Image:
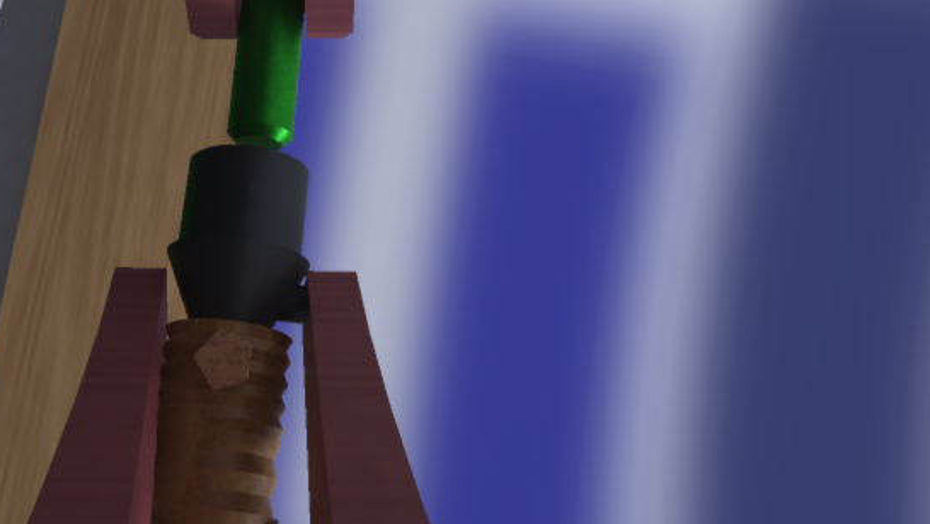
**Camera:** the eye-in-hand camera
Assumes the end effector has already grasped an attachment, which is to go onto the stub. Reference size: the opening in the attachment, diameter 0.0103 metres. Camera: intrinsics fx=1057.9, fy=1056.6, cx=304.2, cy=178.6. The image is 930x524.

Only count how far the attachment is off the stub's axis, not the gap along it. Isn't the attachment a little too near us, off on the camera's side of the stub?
No
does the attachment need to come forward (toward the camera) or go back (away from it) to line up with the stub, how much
forward, 2.2 mm
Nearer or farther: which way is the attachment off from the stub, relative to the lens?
Farther
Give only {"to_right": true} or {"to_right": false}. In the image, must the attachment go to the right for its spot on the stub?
{"to_right": true}
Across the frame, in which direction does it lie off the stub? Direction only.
left
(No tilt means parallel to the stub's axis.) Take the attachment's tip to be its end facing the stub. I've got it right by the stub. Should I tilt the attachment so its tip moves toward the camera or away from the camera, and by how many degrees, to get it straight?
Tip toward the camera, 2.1°
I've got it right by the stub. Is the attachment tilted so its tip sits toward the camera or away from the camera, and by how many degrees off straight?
Tip away from the camera, 2.1°
